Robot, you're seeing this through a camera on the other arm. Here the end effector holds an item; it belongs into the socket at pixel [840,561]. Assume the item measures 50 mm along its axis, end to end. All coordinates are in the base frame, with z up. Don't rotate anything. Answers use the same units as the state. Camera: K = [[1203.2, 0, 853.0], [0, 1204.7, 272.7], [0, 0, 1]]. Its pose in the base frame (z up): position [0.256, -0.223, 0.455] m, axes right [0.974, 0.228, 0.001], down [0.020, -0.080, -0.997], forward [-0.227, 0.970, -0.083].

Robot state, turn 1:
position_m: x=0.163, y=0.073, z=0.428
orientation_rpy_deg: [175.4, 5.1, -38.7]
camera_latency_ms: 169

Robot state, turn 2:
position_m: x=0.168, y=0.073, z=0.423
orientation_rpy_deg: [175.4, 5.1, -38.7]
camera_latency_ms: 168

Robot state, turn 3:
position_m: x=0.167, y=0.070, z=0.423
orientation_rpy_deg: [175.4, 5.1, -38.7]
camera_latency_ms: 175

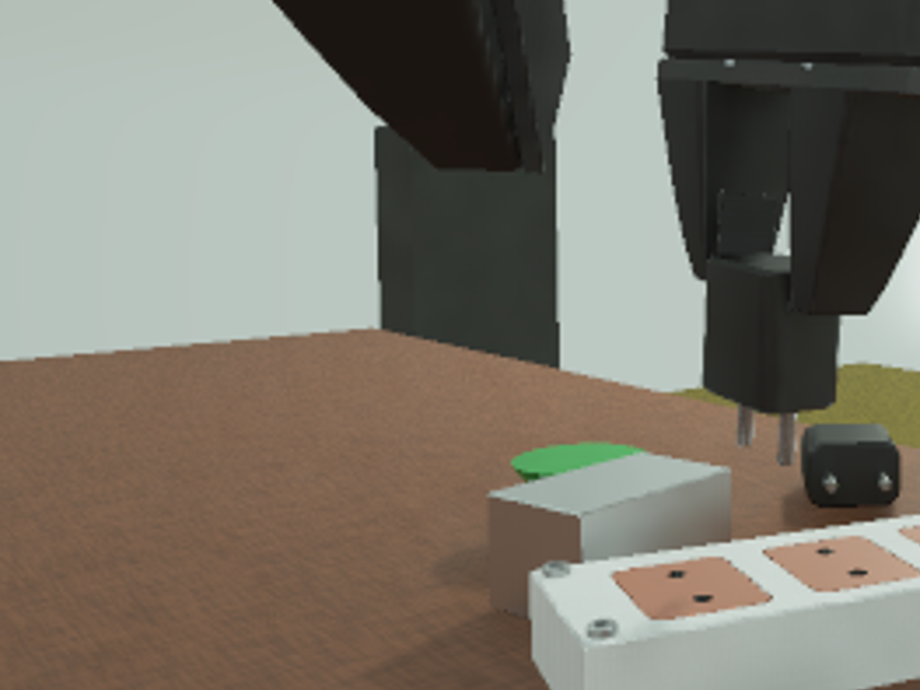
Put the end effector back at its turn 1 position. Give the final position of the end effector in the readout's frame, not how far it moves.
x=0.163, y=0.073, z=0.428

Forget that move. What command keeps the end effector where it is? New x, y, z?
x=0.167, y=0.070, z=0.423
